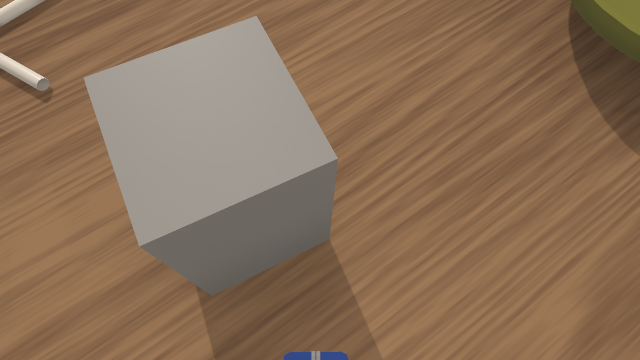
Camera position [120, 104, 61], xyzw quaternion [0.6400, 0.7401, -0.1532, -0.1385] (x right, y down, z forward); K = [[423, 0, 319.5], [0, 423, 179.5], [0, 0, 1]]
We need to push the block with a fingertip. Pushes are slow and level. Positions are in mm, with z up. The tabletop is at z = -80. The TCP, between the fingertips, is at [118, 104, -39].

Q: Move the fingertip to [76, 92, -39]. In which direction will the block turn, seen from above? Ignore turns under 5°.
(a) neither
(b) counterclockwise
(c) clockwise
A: b

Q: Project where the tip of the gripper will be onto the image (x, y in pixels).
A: [294, 177]

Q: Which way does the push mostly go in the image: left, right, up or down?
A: up
